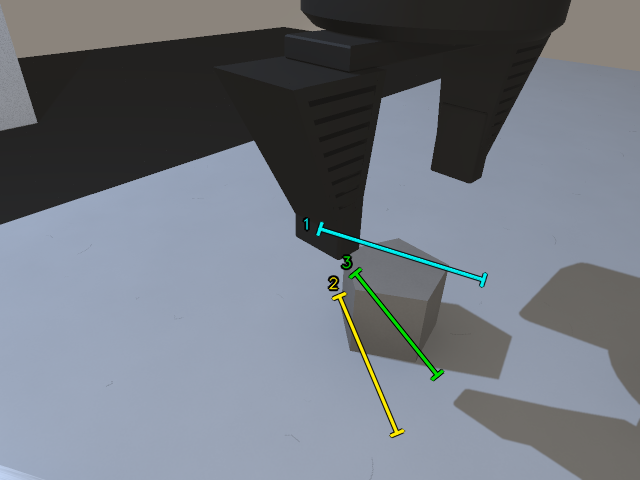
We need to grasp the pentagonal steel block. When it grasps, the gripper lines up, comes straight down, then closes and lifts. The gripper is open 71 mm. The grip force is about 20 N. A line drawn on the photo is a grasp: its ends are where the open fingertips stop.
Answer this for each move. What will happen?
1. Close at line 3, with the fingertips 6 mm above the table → It's held firmly, and lifts cleanly.
